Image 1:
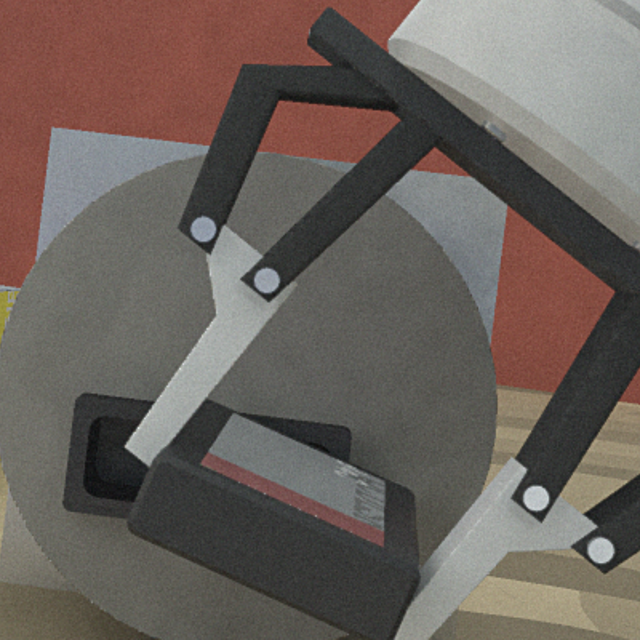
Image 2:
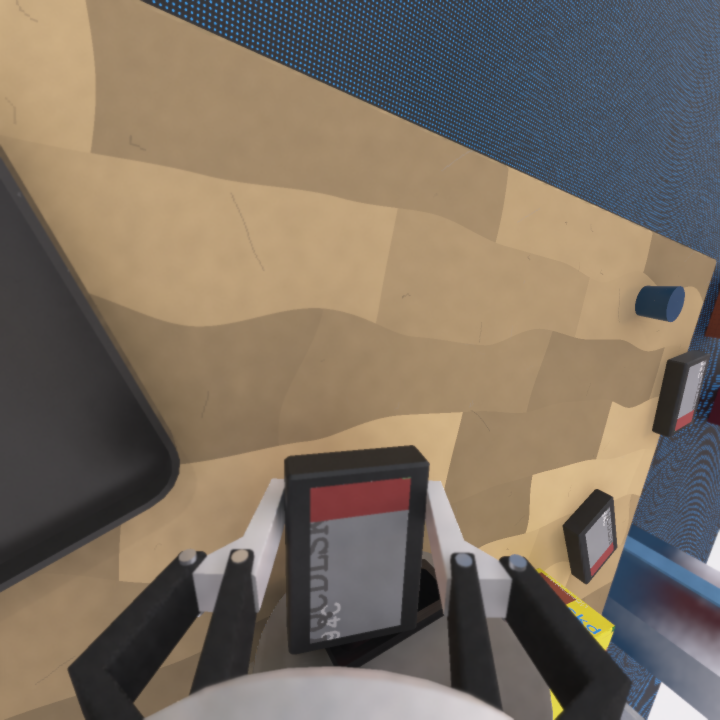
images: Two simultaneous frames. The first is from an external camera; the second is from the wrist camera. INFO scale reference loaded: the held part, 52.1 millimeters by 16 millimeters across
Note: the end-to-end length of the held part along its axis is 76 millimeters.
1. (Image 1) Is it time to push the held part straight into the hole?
No. Tilt the held part's back end 2 degrees right, pivoting on its leading end. Turn it 17 degrees counterclockwise, as seen from its back end. Shift the held part 0.0199 m left. Then guide it straight in.
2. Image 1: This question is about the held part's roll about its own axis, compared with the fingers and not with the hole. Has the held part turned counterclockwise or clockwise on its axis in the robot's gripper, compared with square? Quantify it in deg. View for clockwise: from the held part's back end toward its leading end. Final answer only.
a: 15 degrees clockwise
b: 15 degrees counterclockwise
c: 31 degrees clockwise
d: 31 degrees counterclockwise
b
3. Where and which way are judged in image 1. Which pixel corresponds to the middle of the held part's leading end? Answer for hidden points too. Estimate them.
(295, 476)
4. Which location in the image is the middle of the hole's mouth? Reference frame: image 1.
(206, 470)
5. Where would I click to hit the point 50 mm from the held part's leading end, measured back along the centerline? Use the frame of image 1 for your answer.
(281, 522)
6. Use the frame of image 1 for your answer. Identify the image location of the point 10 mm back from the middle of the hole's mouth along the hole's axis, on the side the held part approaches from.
(203, 477)
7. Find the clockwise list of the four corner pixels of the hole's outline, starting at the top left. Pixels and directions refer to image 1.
(91, 413), (332, 445), (322, 527), (81, 495)
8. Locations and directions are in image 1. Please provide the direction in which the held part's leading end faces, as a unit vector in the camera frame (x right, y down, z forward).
[0.11, -0.02, 0.99]
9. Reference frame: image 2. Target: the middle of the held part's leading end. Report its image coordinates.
(351, 626)
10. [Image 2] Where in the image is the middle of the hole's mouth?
(388, 604)
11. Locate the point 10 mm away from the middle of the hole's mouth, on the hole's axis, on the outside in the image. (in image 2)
(389, 586)
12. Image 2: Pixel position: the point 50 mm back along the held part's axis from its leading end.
(355, 520)
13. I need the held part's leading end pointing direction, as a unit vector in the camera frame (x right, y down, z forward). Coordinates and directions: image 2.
[-0.03, 0.97, 0.24]
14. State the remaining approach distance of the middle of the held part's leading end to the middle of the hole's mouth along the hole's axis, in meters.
0.0016 m
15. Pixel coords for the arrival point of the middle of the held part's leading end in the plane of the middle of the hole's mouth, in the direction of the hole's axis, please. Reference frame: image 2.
(351, 629)
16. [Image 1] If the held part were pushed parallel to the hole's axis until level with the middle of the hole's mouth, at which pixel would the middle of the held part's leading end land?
(295, 475)
